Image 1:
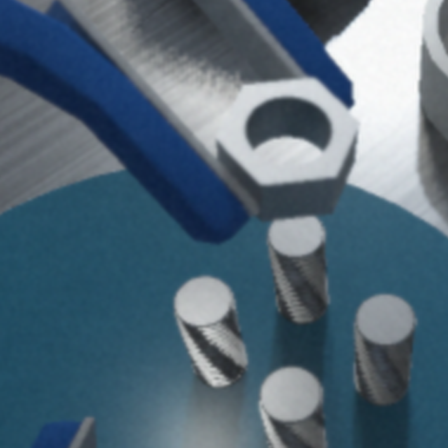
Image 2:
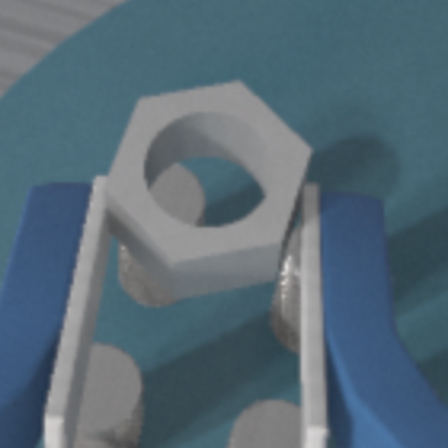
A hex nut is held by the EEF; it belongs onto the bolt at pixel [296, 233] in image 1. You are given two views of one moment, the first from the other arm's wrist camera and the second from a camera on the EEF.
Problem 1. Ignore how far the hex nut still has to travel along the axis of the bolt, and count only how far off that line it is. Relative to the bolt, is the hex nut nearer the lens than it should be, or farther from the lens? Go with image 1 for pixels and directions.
Nearer
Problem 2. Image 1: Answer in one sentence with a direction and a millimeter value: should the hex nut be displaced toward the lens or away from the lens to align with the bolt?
It should be displaced 9.7 mm away from the lens.
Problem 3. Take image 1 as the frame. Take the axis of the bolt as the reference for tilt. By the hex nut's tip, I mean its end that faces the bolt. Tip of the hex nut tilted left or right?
Left
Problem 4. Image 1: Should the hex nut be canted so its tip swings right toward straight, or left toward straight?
Right
